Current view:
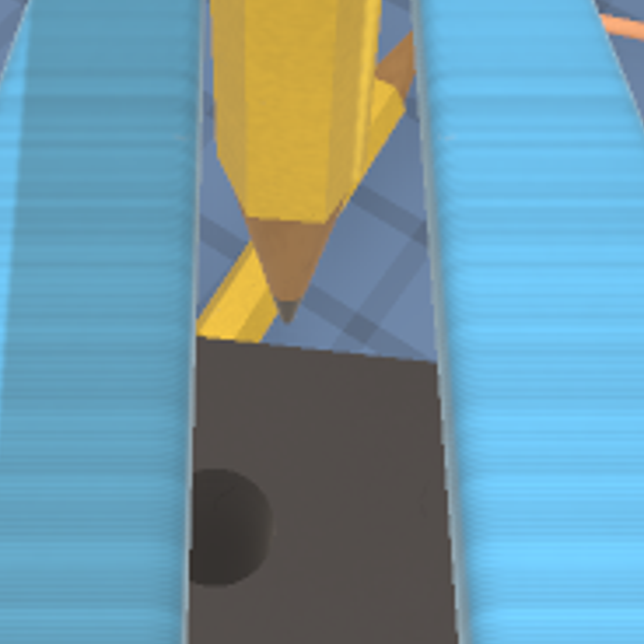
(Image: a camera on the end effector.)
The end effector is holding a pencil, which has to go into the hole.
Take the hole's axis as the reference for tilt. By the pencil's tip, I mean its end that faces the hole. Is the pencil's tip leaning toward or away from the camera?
It's leaning away from the camera.
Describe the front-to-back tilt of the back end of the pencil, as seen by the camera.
Leaning toward the camera
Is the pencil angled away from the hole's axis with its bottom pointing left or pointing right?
right
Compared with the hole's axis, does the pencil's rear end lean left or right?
left
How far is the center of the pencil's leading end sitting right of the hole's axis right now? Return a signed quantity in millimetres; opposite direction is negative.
4.7
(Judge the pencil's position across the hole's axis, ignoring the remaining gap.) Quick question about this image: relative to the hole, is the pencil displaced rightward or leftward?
It's displaced rightward.
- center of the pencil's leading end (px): [287, 317]
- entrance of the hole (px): [214, 526]
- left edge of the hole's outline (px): [155, 519]
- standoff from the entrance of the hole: 40.1 mm
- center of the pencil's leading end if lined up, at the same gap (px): [230, 316]
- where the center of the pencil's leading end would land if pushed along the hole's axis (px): [261, 527]
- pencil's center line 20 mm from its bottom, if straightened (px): [304, 176]
